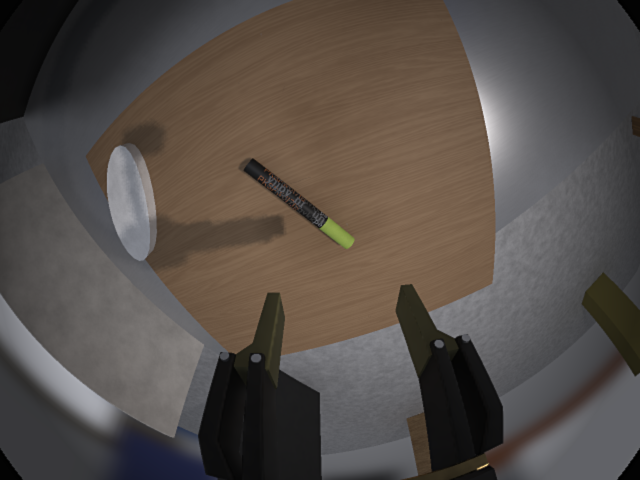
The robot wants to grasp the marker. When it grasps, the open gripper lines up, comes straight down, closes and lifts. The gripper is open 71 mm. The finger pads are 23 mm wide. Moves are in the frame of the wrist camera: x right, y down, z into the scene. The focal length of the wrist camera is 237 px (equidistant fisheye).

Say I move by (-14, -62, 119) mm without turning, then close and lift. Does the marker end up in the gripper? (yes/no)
yes

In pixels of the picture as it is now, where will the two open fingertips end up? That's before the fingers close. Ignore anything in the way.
(286, 220) and (351, 216)

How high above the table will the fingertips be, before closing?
4 mm
